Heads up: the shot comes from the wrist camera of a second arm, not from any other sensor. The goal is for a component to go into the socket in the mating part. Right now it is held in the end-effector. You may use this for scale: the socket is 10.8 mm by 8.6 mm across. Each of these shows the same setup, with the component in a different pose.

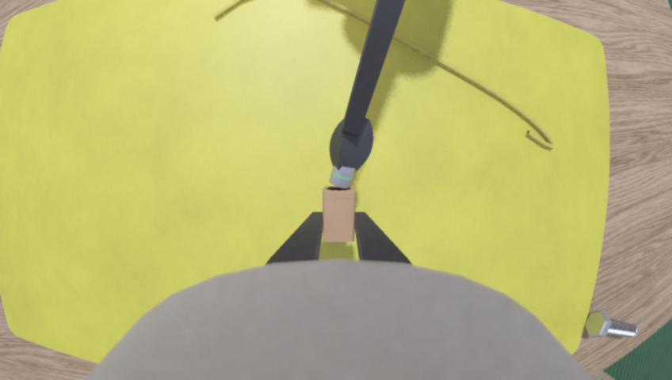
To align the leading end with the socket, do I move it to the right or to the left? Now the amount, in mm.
0 mm
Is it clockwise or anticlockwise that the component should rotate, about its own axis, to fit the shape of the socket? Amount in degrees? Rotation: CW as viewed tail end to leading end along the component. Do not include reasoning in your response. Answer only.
clockwise, 32 deg
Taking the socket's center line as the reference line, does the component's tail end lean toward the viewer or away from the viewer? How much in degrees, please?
toward, 8 deg
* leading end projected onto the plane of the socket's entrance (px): [339, 189]

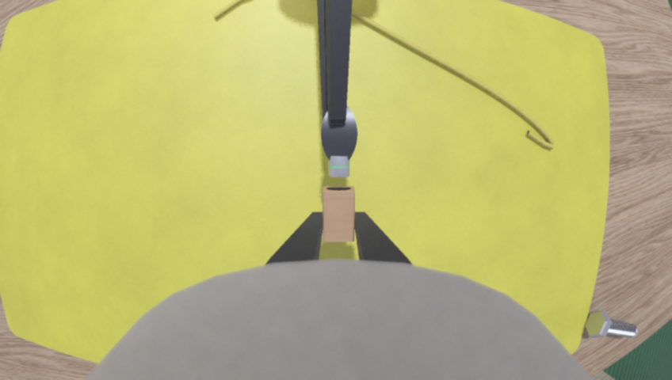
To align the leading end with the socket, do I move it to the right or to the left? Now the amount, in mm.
0 mm
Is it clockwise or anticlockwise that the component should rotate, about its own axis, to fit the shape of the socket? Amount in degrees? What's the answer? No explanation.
0 deg
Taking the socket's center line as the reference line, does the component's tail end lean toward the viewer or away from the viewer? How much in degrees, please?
0 deg
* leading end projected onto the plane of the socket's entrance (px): [339, 188]

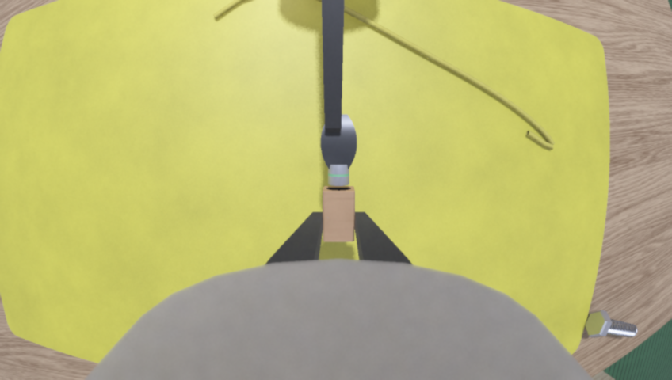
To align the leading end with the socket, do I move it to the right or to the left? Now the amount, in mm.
0 mm
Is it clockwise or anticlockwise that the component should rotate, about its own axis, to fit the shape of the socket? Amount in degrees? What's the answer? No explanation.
0 deg
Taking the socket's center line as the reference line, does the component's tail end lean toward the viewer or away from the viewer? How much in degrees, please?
0 deg
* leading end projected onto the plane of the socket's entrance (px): [338, 188]

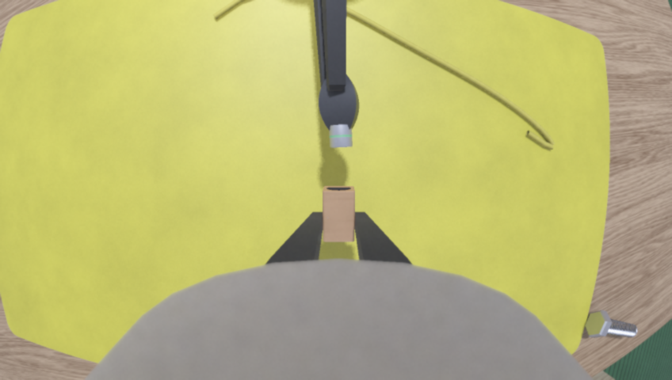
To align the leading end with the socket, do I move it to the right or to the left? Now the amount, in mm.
left, 1 mm
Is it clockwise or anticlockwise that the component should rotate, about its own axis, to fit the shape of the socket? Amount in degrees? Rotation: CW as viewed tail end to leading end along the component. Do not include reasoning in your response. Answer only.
anticlockwise, 11 deg
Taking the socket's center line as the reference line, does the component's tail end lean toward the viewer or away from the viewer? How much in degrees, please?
away, 3 deg
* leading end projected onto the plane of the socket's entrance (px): [341, 191]

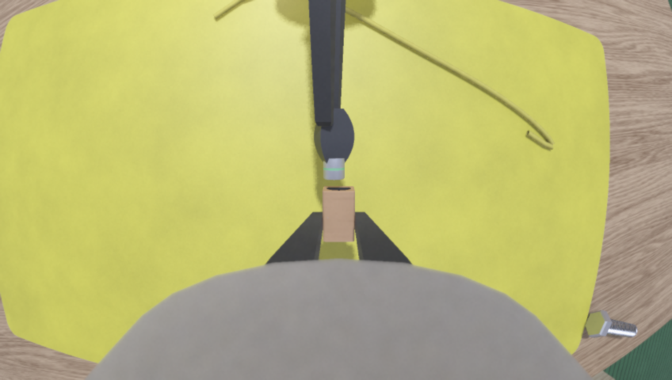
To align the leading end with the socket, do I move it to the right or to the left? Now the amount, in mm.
right, 2 mm
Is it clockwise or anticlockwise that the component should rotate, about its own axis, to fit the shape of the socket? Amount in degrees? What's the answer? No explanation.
clockwise, 22 deg
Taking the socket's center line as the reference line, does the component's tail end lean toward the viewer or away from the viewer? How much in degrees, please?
0 deg
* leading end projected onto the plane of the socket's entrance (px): [334, 188]
